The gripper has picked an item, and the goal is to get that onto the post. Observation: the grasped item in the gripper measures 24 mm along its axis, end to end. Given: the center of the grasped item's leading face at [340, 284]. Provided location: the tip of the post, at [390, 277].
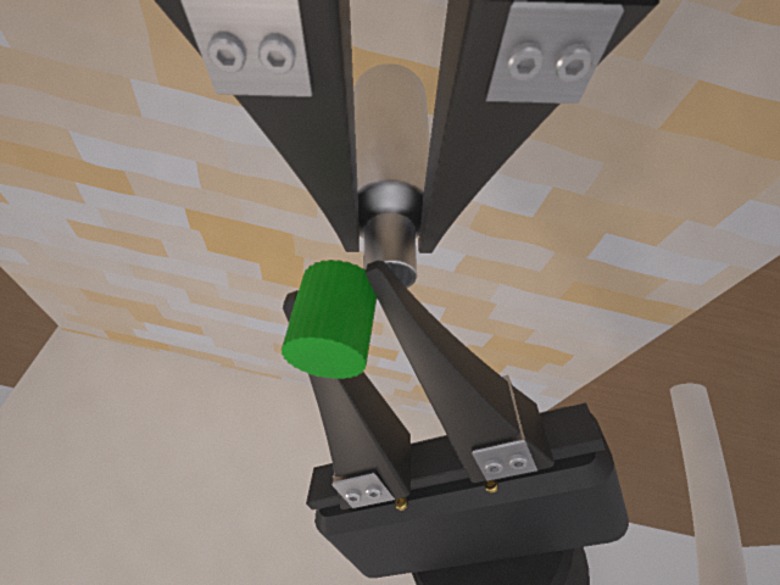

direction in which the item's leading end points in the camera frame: [0.11, -0.80, 0.59]
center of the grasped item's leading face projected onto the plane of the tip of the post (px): [341, 276]

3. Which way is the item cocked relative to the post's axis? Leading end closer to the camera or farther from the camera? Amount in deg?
farther, 3°

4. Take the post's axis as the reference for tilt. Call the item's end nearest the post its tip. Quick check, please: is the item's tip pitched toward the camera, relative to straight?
No
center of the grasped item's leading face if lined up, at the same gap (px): [390, 286]

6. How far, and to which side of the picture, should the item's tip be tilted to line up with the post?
7° to the left

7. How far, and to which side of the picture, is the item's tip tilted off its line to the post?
7° to the right
